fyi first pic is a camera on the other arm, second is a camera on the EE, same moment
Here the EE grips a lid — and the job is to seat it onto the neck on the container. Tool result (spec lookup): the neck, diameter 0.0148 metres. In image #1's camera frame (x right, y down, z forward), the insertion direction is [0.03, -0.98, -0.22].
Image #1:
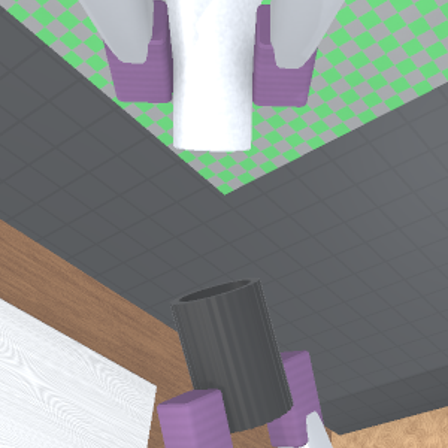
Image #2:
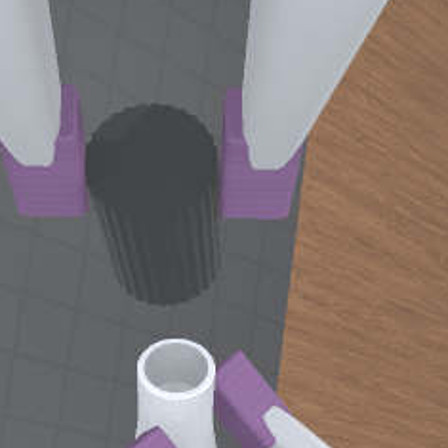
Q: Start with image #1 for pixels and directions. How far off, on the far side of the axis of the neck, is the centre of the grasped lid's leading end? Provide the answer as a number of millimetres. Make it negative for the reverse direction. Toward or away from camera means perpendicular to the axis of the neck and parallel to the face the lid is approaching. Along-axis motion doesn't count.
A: 1.7
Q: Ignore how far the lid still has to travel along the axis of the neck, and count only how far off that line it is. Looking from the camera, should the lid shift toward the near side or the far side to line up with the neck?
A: Near side
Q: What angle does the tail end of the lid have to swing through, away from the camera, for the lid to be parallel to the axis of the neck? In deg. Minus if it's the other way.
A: 8
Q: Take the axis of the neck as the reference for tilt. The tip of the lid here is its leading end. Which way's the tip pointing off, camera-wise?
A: Away from the camera.
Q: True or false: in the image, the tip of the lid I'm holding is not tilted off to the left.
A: False
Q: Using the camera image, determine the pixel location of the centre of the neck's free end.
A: [212, 148]
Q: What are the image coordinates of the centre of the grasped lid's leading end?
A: [215, 290]
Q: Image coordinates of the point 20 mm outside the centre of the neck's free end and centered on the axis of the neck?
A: [211, 250]
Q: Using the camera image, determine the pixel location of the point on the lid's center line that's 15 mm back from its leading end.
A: [234, 361]
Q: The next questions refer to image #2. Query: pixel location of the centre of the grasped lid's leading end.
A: [166, 254]
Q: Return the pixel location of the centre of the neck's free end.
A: [176, 367]
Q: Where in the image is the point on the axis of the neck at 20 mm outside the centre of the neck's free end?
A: [177, 293]
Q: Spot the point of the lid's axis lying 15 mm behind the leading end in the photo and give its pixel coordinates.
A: [157, 205]
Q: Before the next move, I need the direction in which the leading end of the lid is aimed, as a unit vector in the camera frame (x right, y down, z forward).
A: [0.04, 0.33, 0.94]
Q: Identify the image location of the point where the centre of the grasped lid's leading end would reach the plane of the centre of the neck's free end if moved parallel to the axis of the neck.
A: [166, 365]
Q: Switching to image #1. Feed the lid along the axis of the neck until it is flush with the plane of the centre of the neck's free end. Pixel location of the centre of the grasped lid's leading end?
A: [216, 147]
